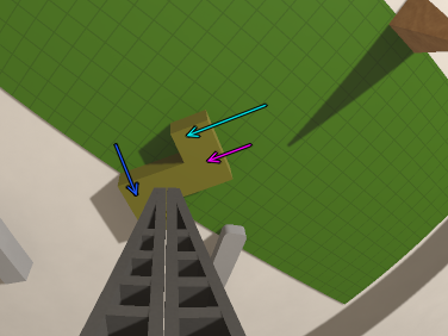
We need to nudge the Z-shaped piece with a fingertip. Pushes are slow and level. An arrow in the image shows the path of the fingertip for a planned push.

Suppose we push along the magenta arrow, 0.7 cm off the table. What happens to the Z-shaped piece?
It slides along with almost no turn.

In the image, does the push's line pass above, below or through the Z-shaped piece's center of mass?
Through it

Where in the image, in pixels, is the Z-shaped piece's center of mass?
[174, 176]

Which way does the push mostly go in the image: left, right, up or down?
left
